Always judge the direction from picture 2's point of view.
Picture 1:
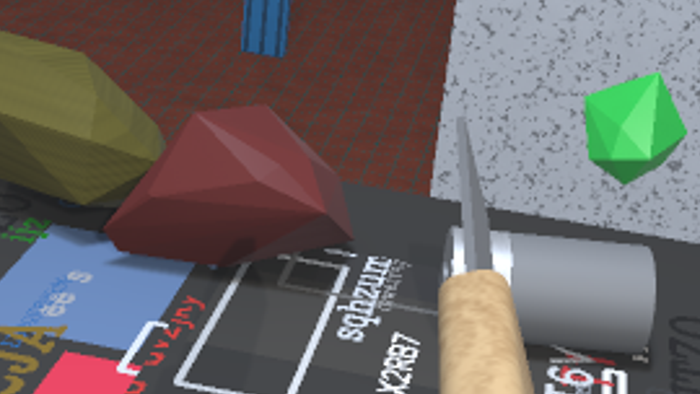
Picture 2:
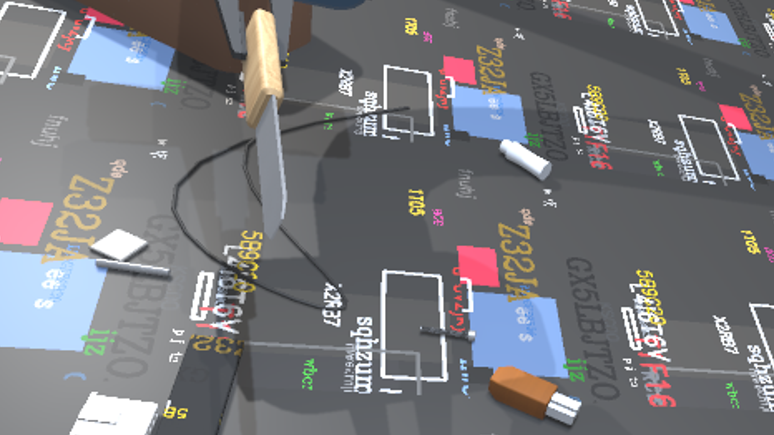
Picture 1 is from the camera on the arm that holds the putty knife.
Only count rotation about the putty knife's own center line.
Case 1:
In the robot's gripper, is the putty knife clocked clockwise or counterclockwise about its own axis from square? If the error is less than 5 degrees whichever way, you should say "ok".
clockwise
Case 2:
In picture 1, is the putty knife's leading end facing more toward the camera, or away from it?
away
